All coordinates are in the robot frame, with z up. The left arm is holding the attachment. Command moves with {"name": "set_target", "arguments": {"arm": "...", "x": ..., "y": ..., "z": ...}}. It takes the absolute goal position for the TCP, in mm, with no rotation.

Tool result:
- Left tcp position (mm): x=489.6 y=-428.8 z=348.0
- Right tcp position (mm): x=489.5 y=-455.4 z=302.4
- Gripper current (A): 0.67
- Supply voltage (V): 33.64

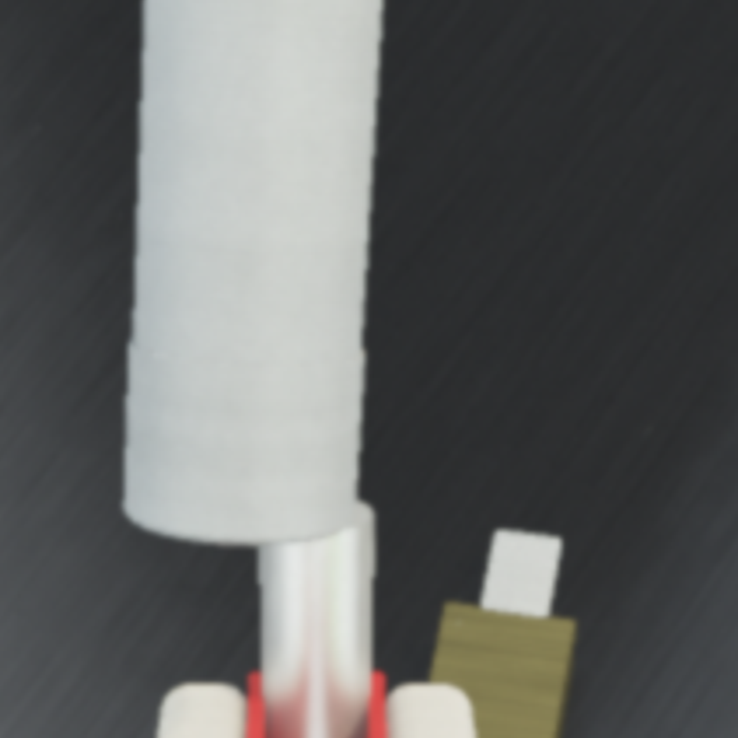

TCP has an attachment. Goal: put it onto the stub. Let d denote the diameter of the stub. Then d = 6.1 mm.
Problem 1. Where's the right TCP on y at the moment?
-455.4 mm
